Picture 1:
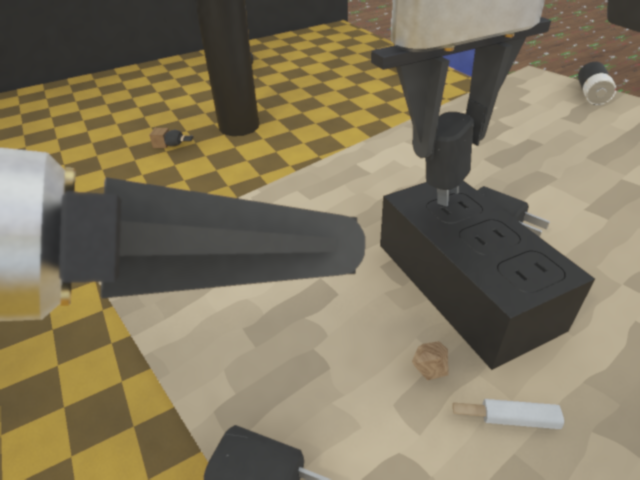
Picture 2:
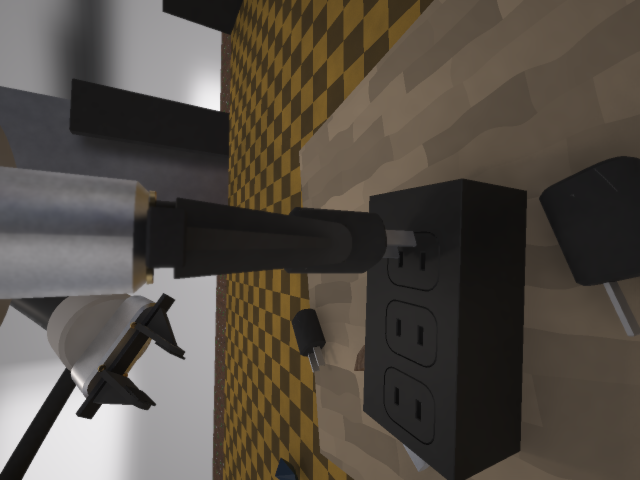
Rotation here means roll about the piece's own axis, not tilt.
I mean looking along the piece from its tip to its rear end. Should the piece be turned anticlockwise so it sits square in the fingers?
Yes
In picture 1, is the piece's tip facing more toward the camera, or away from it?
Away
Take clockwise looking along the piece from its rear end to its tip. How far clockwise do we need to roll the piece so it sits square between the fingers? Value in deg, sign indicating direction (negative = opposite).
25
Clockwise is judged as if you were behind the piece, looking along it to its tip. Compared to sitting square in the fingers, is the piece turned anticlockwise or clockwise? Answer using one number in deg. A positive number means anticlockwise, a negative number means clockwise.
25
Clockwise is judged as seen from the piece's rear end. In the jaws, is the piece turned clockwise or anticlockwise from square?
Anticlockwise
